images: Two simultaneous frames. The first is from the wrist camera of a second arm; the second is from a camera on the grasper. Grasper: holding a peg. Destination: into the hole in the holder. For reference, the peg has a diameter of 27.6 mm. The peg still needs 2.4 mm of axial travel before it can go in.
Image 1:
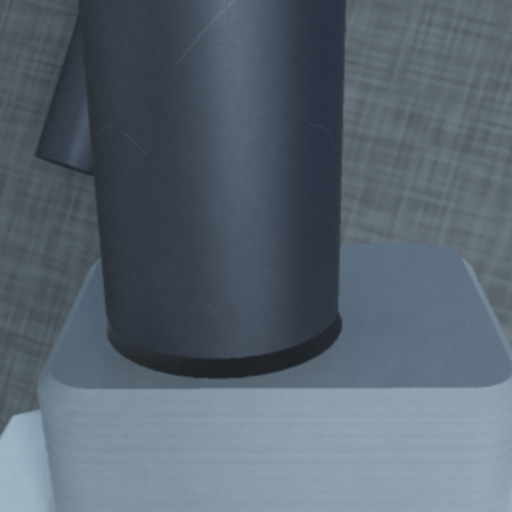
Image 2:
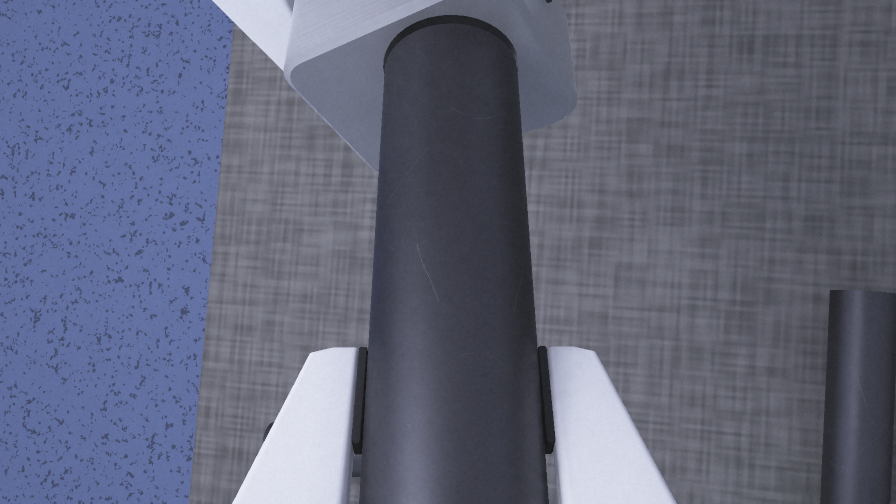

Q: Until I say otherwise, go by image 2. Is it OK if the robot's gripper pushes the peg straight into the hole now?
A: Yes. It's lined up and straight, so push it straight in.
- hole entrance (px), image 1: [224, 321]
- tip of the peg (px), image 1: [222, 304]
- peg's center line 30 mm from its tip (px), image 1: [214, 47]
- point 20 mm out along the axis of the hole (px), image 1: [219, 160]
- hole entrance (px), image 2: [450, 68]
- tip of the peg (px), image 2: [450, 76]
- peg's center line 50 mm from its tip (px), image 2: [452, 282]
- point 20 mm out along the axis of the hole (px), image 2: [451, 141]
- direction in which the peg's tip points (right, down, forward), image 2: [0.00, -0.84, 0.55]
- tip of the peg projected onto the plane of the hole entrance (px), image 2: [450, 68]
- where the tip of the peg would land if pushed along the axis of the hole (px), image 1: [223, 322]

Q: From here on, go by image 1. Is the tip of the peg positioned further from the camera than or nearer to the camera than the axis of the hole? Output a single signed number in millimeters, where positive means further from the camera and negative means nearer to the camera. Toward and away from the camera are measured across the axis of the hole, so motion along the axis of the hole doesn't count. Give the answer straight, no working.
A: 0

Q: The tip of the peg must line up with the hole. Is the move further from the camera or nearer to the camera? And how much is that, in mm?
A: 0 mm
